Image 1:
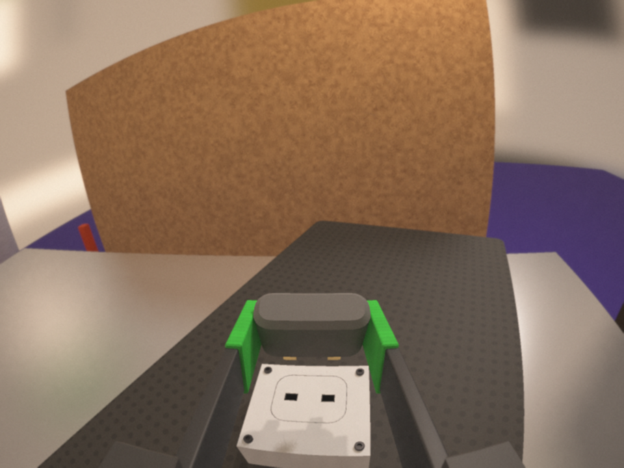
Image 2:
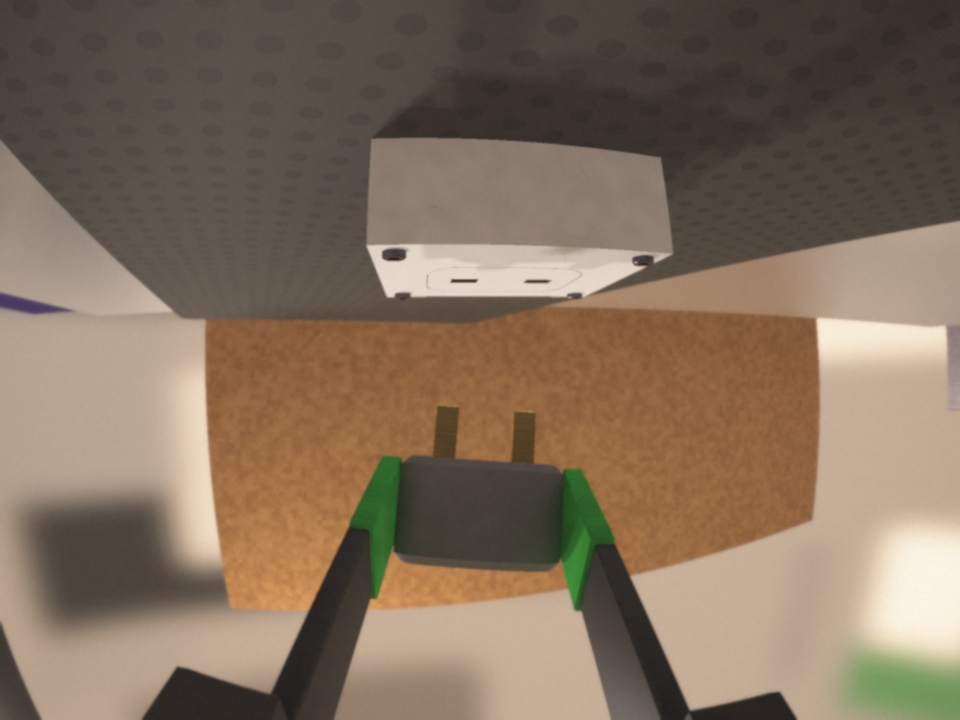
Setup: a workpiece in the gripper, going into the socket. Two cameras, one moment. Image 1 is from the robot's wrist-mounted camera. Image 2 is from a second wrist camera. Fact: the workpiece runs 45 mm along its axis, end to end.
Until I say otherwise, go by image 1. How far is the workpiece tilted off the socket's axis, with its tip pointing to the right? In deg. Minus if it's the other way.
-3
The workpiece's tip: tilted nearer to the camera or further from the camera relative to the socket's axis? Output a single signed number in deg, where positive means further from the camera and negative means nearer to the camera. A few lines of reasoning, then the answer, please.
If it were straight, the workpiece would be seen about 42° from end-on
It's seen about 25° from end-on
Its back end leans 42 - 25 = 17° nearer to the camera, so its tip points further from the camera
Answer: 17
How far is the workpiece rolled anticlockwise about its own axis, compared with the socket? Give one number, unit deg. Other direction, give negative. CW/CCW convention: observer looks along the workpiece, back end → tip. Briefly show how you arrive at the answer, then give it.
Across its tip, its midline runs from [284, 356] to [339, 356]
Matched to the socket, that would run from [284, 354] to [339, 358]
So it's rolled about 6° anticlockwise
Answer: 6
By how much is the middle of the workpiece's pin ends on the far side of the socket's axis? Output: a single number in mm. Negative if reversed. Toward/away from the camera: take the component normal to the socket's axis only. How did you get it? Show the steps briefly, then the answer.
Image 1: tip at [311, 356], socket at [309, 397]
Image 2: tip at [486, 409], socket at [501, 281]
Let g be the gap along the axis, d the offset away from image 1's camera, and s the offset to the right in image 1
s ≈ 5.3 mm
In image 1 it looks 20.6 mm out along the axis: 0.57 g + 0.82 d - 0.02 s = 20.6
In image 2 it looks 36.5 mm out along the axis: 0.98 g + 0.2 d + 0.01 s = 36.5
Solving: g = 37.3 mm, d = -0.7 mm
Answer: -0.7
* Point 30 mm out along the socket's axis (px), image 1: [303, 366]
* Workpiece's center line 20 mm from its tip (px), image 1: [311, 338]
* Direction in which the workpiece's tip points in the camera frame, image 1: [0.00, 0.75, 0.66]
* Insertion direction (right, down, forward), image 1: [0.10, 0.91, 0.41]
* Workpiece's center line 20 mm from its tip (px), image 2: [481, 478]
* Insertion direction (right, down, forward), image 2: [-0.02, -1.00, 0.03]
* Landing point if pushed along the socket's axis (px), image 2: [483, 281]
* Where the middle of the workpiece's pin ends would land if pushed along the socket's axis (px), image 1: [318, 397]
